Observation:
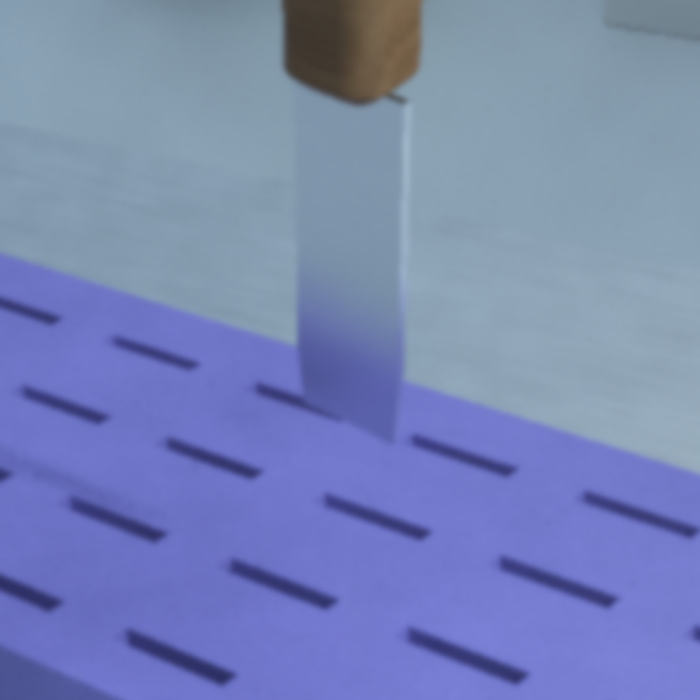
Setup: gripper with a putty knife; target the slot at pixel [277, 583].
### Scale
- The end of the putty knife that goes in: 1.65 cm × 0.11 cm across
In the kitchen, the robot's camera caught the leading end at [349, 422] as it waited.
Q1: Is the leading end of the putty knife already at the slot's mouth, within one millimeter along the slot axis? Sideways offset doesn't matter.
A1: no
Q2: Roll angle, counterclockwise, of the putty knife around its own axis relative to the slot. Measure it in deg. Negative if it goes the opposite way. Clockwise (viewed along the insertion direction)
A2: -5
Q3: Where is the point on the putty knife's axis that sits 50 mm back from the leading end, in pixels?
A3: [351, 71]
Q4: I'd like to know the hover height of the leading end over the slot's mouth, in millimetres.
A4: 28.1 mm
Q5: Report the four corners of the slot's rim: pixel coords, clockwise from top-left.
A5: [215, 567], [230, 557], [340, 599], [325, 610]
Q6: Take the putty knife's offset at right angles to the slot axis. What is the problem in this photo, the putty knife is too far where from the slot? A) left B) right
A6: B
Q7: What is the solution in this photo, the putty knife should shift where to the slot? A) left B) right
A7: A
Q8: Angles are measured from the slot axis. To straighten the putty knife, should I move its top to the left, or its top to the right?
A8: Top to the right
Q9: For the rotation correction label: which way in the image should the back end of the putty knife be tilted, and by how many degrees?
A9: Right, 2°
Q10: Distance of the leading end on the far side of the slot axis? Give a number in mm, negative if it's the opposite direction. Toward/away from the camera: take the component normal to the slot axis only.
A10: -5.4
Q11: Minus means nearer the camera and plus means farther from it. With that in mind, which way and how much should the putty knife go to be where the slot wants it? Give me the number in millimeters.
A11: +5.4 mm
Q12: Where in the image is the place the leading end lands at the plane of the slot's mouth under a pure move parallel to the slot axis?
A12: [340, 605]
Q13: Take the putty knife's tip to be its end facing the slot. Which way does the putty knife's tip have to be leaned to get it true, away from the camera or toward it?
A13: Toward
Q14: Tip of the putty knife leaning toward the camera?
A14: No
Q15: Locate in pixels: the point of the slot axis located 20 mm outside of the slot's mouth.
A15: [280, 456]
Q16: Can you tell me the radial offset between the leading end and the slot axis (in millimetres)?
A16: 10.3 mm
